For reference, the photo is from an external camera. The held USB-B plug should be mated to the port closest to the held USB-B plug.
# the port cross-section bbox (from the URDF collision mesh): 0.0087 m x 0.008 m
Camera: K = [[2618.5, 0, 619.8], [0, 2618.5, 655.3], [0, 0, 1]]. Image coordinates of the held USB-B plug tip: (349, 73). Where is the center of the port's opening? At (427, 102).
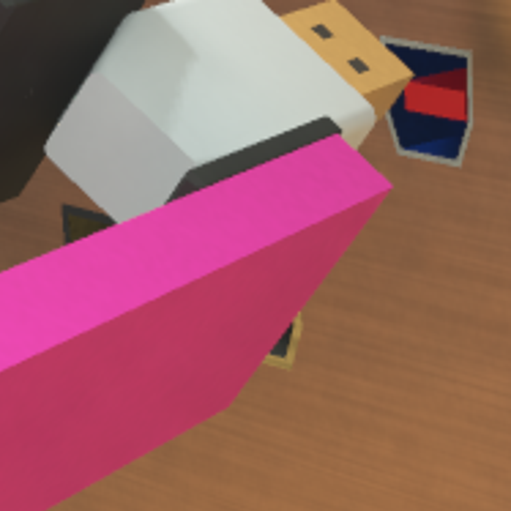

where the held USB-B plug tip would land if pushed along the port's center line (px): (425, 57)
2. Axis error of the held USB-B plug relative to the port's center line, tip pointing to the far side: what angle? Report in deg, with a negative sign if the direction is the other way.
+19
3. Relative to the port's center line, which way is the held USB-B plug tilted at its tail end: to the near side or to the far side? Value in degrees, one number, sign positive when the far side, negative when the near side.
-19
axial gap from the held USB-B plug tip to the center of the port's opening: 8.0 mm
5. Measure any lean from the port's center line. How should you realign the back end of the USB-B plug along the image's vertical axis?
Tilt it up
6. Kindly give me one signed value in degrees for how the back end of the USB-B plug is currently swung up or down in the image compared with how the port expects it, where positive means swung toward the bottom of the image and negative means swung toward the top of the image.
+4°
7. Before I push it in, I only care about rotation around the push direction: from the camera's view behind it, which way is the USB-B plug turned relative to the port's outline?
Clockwise
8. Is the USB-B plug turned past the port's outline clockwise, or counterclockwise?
clockwise
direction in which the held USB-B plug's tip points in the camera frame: [0.36, -0.36, 0.86]
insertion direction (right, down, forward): [0.65, -0.30, 0.69]
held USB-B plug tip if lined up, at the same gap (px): (351, 119)
